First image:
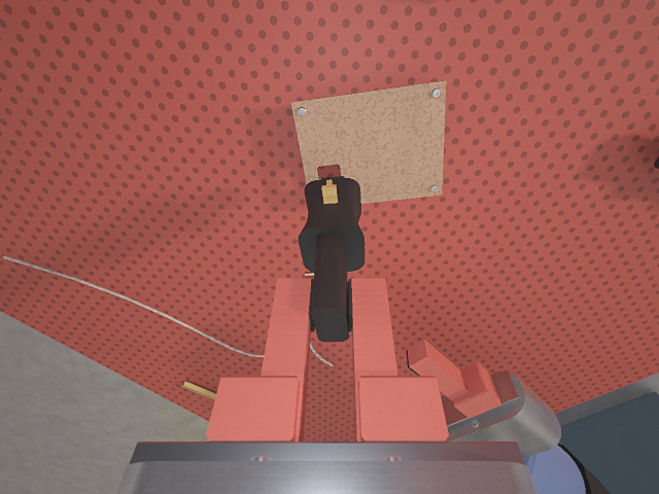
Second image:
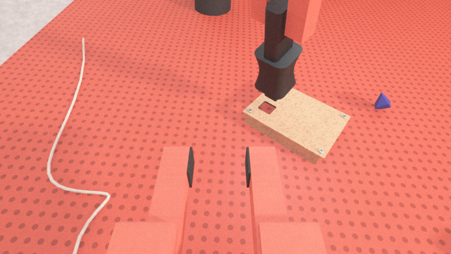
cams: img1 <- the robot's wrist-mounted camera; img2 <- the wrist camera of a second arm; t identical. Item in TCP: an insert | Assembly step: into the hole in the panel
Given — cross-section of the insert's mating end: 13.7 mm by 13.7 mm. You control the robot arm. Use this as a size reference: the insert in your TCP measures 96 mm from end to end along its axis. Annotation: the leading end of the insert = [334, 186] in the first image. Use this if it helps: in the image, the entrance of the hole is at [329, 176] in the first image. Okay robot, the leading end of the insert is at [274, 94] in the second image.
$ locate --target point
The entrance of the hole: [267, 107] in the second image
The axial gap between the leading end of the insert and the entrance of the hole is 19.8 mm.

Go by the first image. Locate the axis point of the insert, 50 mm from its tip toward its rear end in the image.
[332, 244]
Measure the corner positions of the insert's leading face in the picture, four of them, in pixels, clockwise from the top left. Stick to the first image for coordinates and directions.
[321, 177], [344, 175], [345, 194], [324, 195]
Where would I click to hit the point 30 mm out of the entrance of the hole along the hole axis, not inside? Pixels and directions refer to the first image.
[327, 193]
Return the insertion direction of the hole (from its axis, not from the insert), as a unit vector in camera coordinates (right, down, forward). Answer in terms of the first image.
[0.03, -0.53, 0.85]
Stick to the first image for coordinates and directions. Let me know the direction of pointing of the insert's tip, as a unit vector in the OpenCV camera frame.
[0.00, -0.72, 0.70]
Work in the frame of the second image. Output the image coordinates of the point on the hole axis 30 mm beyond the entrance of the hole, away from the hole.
[272, 84]
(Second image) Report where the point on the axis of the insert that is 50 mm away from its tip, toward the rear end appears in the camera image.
[277, 55]
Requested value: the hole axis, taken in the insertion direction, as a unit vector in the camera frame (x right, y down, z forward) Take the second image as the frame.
[-0.05, 0.66, 0.75]
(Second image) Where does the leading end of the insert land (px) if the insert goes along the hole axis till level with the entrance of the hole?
[270, 109]
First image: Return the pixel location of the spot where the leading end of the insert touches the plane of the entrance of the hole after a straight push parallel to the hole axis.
[335, 175]
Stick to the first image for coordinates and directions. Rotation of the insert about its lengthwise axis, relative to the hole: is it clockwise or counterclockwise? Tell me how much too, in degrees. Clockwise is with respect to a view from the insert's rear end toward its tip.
Clockwise, 3 degrees
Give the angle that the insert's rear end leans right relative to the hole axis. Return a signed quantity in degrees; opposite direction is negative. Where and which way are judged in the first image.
3
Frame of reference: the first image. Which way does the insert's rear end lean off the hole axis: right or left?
Right
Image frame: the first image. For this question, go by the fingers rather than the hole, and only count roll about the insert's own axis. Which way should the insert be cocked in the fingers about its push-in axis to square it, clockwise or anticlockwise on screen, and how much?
clockwise, 5°
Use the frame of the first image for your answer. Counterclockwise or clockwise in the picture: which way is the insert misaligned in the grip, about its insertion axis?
counterclockwise
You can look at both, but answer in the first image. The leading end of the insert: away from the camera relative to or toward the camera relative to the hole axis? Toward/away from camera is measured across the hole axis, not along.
Toward
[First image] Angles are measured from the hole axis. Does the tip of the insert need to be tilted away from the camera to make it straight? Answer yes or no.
yes
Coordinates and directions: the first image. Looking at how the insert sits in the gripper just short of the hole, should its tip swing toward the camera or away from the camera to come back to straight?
Its tip should swing 14° away from the camera.
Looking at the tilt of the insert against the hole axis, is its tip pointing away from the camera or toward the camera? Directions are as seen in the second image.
Away
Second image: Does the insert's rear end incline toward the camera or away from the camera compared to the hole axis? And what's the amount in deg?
Toward, 13 degrees
